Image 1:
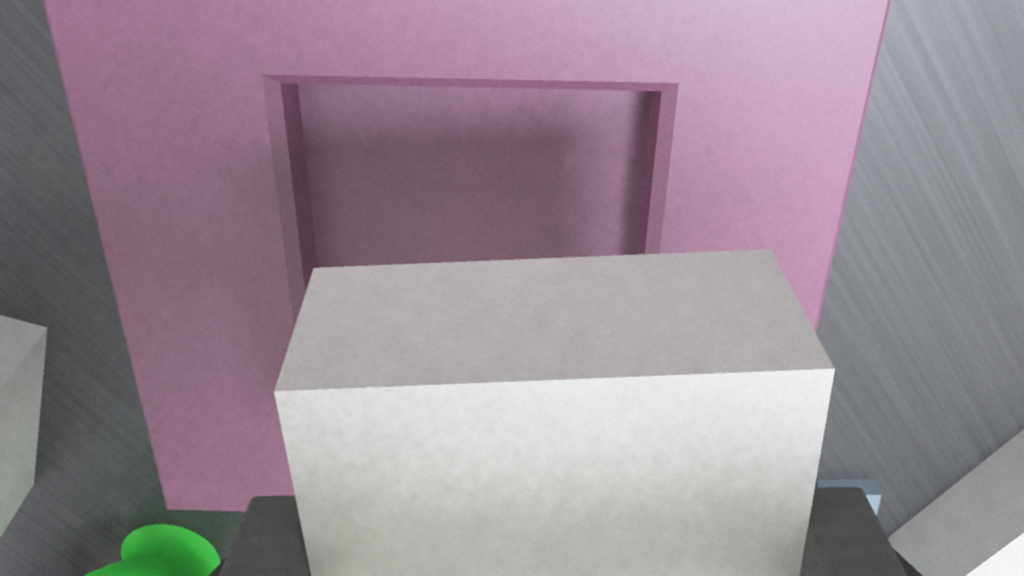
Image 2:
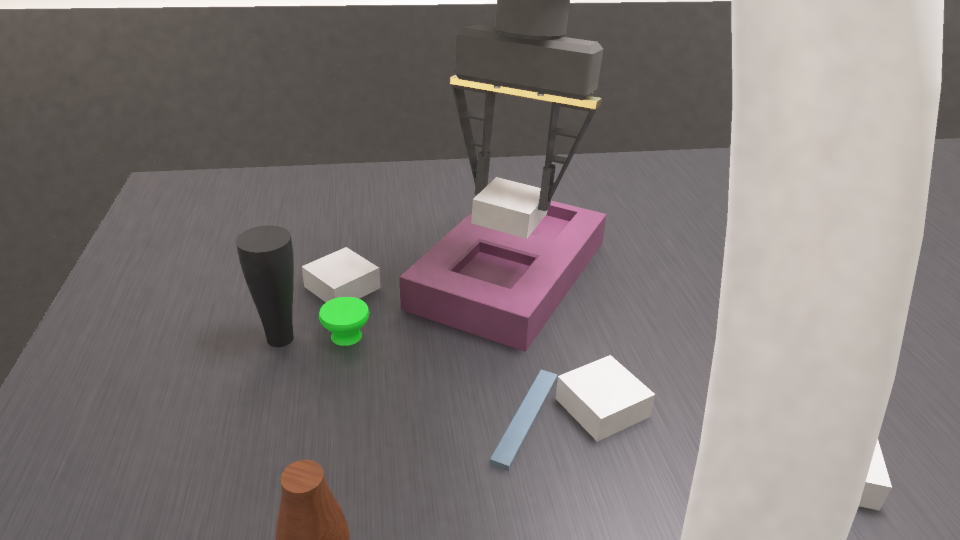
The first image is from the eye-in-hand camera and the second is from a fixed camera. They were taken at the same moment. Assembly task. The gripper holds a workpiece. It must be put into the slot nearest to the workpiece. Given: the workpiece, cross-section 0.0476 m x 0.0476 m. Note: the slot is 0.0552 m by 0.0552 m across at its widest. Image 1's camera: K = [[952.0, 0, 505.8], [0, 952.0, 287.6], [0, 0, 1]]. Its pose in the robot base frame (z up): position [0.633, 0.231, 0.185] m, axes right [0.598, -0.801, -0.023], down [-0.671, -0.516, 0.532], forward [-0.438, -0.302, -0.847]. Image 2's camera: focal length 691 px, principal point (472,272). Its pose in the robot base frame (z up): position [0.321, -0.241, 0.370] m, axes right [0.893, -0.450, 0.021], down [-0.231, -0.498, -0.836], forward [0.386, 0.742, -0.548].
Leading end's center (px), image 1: (545,436)
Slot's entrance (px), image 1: (471,258)
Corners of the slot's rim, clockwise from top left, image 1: (277,88), (663,96), (631,400), (313,392)
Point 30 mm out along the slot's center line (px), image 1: (458,374)
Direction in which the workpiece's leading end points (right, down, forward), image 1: [-0.02, -0.51, 0.86]
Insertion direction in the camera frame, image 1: [0.02, -0.53, 0.85]
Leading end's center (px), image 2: (509,218)
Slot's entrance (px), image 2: (494,262)
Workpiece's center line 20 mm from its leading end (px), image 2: (512,196)
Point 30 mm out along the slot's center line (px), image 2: (495,231)
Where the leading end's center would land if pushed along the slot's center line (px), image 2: (507,264)
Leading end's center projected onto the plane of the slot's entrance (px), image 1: (542,247)
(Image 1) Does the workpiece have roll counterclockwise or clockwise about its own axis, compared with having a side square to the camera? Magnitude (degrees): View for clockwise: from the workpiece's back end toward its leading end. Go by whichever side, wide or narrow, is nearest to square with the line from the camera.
Clockwise, 3°
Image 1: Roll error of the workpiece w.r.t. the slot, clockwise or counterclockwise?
Counterclockwise
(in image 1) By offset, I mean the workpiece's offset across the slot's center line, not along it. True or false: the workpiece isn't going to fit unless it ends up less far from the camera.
False
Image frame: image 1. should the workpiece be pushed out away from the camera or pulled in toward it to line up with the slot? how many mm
pushed out away from the camera, 3 mm
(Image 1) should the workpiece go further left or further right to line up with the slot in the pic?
further left
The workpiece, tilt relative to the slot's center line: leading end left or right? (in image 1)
Left
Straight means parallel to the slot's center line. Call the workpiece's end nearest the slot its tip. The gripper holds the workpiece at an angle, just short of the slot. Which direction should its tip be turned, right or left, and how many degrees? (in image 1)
Right, 2 degrees
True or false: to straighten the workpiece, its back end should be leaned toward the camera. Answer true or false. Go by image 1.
false
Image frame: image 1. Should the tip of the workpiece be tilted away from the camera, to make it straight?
No
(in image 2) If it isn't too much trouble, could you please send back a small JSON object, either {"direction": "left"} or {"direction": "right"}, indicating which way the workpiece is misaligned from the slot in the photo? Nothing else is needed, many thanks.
{"direction": "right"}
